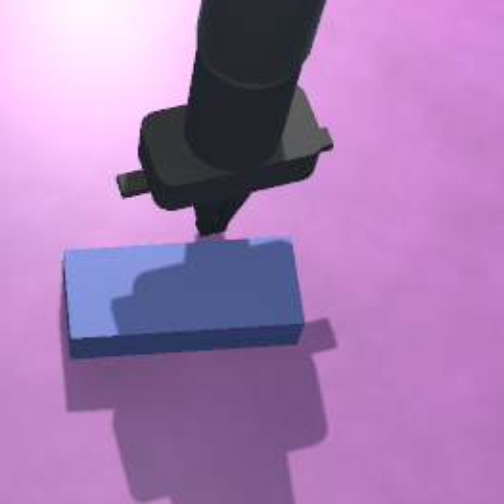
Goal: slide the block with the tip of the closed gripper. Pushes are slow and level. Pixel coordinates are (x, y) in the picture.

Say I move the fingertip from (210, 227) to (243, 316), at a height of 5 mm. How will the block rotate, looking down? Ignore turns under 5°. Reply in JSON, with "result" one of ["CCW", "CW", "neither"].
{"result": "CW"}
